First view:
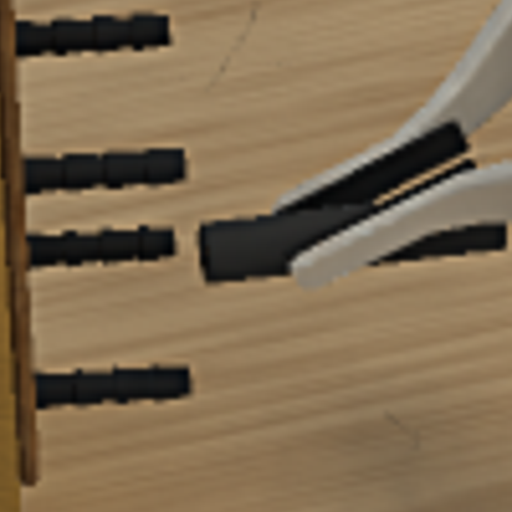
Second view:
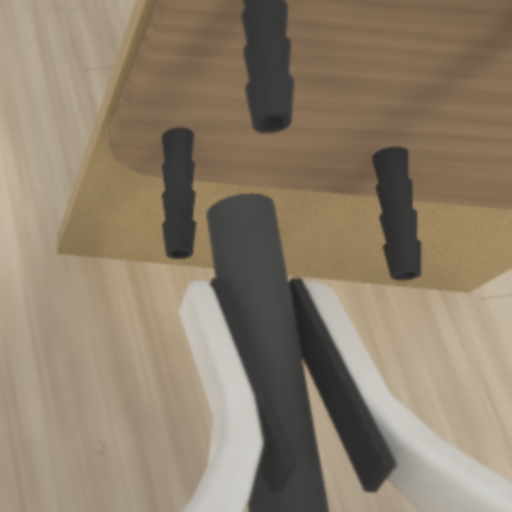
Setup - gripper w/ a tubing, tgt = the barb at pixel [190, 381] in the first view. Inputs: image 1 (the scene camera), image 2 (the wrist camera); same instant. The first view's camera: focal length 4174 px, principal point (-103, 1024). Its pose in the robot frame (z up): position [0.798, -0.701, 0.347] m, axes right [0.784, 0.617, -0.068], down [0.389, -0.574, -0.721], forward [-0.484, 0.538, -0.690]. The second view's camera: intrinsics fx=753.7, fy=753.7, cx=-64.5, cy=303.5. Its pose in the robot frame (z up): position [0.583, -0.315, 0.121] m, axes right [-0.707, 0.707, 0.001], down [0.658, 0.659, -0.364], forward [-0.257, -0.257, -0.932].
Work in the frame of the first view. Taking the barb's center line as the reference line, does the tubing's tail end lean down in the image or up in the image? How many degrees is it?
Up, 3°

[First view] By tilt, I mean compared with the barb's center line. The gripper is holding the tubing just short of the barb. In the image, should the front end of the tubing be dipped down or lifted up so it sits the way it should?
up

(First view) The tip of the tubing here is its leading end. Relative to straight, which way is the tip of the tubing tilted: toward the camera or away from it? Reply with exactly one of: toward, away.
toward

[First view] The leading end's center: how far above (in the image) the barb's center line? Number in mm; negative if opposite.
+16.7

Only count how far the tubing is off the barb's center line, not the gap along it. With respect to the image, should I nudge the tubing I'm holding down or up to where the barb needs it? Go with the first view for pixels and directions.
down

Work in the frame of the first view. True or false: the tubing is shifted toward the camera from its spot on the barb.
True

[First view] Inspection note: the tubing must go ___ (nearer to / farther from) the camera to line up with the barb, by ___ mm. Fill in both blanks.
Farther from, 9.0 mm
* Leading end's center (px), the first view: (202, 253)
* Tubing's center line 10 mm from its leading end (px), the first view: (277, 245)
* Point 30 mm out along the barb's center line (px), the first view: (412, 367)
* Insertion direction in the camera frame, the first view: [-1.00, 0.06, 0.04]
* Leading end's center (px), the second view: (239, 207)
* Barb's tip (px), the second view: (179, 253)
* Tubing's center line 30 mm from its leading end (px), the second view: (277, 442)
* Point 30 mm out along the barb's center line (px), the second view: (182, 450)
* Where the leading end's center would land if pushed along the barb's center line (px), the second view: (238, 193)
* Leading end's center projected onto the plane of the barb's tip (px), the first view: (186, 254)

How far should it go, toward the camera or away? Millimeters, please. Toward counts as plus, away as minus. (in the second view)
-17.2 mm

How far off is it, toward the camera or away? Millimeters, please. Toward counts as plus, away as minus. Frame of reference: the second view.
+17.2 mm

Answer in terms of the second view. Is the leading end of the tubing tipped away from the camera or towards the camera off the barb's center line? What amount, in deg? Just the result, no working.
Towards, 3°

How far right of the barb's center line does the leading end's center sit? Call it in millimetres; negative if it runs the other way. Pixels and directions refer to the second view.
+8.0
